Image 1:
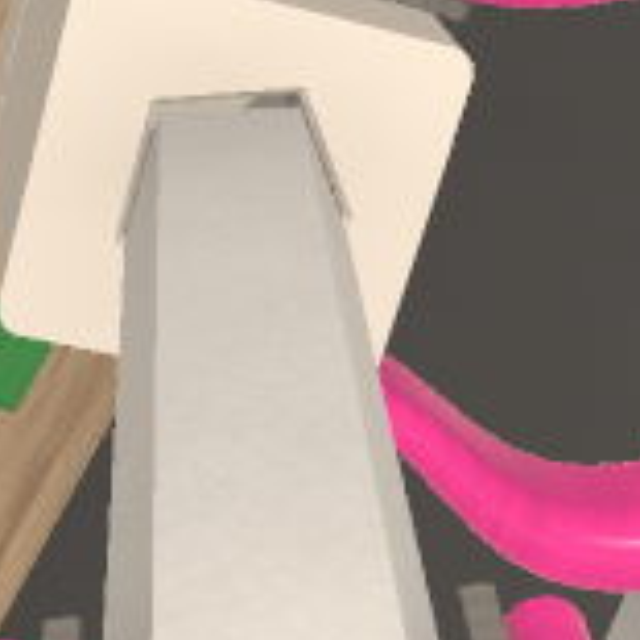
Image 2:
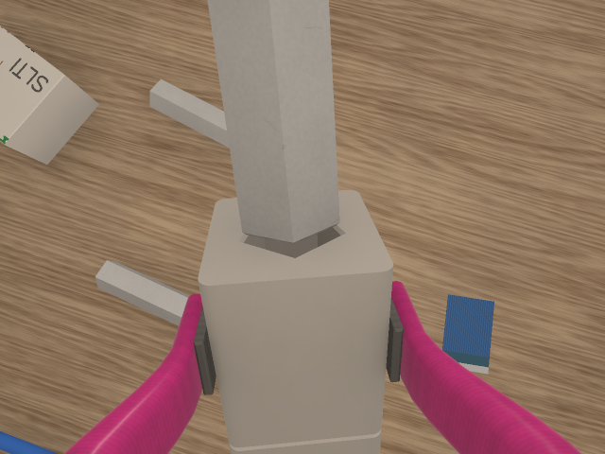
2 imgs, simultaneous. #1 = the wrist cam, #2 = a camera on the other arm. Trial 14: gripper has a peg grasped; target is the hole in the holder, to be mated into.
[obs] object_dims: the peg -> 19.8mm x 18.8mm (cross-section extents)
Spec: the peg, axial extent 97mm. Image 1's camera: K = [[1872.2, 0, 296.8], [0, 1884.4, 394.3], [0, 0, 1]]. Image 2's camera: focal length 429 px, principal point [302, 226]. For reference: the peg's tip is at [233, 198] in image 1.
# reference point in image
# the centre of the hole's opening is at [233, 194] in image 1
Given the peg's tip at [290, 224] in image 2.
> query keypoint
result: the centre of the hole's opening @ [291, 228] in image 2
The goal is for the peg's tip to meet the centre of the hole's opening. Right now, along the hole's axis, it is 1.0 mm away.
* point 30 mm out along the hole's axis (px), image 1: [283, 332]
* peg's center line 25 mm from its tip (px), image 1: [244, 315]
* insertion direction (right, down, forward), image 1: [-0.16, -0.44, 0.89]
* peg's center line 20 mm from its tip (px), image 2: [281, 128]
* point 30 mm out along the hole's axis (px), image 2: [282, 80]
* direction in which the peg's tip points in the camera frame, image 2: [0.08, 0.91, 0.40]
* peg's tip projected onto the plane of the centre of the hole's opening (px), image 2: [291, 228]
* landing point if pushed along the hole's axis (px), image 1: [232, 195]
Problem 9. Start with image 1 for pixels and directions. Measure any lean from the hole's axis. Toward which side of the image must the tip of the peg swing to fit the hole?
Left
